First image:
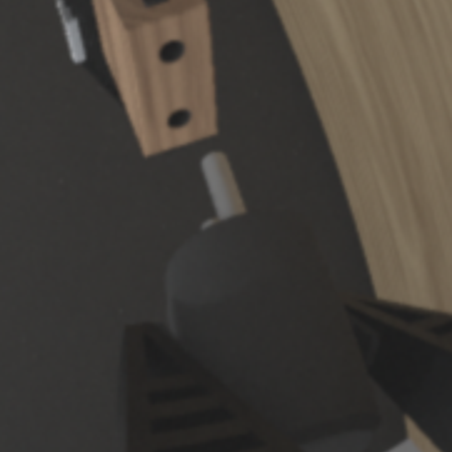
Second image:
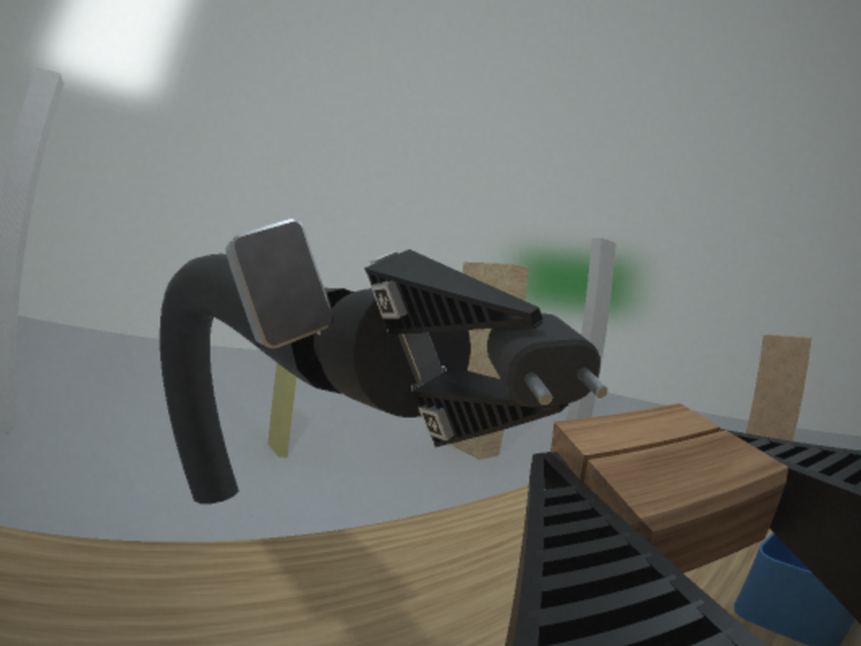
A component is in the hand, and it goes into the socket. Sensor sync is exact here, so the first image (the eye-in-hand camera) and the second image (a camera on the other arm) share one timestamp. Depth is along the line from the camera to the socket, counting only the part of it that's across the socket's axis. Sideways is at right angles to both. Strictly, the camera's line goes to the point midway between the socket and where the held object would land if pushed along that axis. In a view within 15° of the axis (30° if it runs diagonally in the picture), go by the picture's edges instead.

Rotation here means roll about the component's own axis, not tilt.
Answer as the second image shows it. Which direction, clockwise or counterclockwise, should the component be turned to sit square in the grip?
counterclockwise
